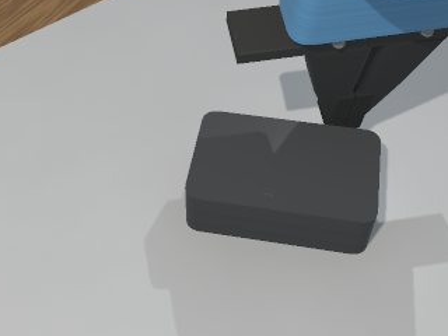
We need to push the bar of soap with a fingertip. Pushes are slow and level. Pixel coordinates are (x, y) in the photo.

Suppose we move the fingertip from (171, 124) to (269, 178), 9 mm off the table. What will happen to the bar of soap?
It slides along with almost no turn.
